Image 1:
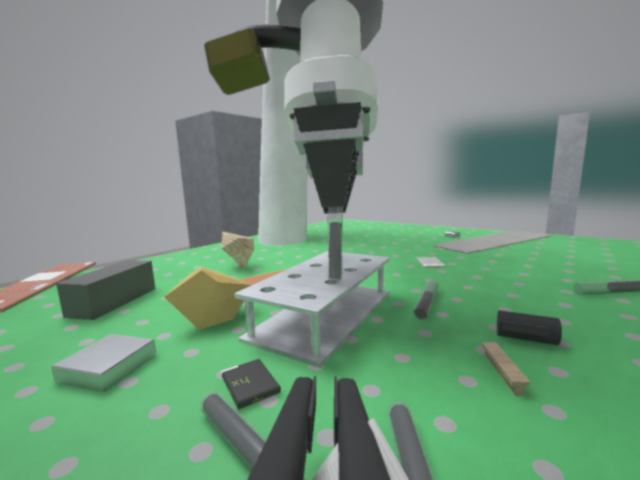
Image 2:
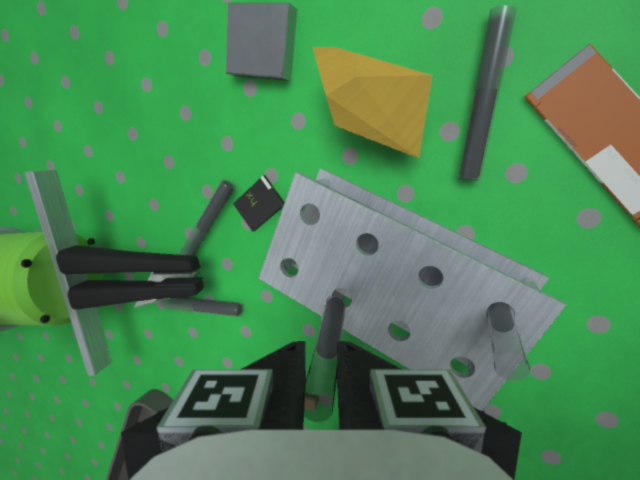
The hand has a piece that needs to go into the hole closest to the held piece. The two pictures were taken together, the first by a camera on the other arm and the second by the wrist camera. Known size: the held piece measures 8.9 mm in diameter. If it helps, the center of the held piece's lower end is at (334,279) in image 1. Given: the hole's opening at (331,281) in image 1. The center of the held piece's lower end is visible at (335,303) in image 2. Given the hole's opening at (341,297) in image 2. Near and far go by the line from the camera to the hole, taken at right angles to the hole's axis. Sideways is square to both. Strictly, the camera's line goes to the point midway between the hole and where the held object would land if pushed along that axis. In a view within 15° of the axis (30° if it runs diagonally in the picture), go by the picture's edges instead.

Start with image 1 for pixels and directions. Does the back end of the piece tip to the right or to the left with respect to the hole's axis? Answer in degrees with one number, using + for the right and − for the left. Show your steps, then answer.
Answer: Leading end at (334,279)
30 mm back along its center line: (335,230)
If it were straight, that would be at (333,231)
The difference has a component of 1.7 px to the right
At about 1.66 px/mm, that's 1.7 / 1.66 = 1.0 mm
Its back end leans asin(1.0 / 30) = 2° that way, so its leading end points to the left
=> 2
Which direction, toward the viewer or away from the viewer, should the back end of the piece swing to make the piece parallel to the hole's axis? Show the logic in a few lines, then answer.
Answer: If it were straight, the piece would be seen about 71° from end-on
It's seen about 86° from end-on
Its back end leans 86 - 71 = 15° away from the viewer, so its leading end points toward the viewer
=> toward
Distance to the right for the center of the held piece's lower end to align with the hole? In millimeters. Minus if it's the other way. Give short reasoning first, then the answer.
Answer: Leading end at (334,279), hole at (331,281)
Gap along the axis ≈ 2.0 mm
Pushed straight in, it lands at (335,283)
Its miss has a component of 3.1 px to the right
Scale that way ≈ 1.63 px/mm
Offset = 3.1 / 1.63 = 1.9 mm
=> -1.9
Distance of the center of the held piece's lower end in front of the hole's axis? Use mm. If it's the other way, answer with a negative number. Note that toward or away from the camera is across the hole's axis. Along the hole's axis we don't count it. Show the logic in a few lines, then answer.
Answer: Image 1: leading end at (334,279), hole at (331,281)
Image 2: leading end at (335,303), hole at (341,297)
Let g be the gap along the axis, d the offset away from image 1's camera, and s the offset to the right in image 1
s ≈ 1.9 mm
In image 1 it looks 1.2 mm out along the axis: 0.95 g + 0.33 d = 1.2
In image 2 it looks -0.6 mm across the axis (right is positive): 0.77 d + 0.64 s = -0.6
Solving: g = 2.1 mm, d = -2.4 mm
=> 2.4
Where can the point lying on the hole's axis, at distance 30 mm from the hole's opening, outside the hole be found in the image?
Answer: (330,234)
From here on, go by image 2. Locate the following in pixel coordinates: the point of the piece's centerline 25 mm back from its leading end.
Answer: (330,333)
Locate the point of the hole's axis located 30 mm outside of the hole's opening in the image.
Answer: (314,330)
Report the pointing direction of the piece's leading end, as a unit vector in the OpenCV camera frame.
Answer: [0.12, -0.27, 0.96]
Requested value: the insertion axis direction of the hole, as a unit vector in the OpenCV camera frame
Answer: [0.38, -0.24, 0.89]
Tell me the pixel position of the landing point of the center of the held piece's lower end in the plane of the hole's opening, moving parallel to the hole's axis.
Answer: (337,301)
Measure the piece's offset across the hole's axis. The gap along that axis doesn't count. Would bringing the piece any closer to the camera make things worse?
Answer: No
